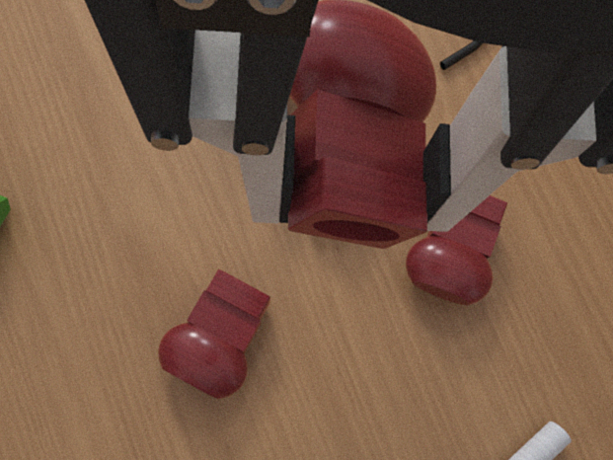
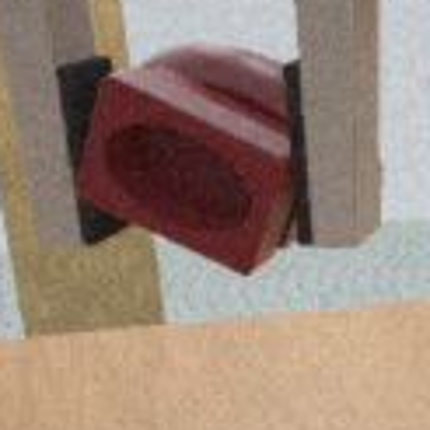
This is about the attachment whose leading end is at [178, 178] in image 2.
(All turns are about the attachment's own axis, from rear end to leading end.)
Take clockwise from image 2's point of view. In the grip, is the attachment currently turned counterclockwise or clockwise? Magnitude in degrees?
Clockwise, 24°

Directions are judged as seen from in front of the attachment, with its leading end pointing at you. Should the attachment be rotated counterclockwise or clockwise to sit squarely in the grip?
Counterclockwise

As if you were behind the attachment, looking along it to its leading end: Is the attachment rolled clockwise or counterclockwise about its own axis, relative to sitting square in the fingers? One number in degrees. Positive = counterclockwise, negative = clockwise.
24
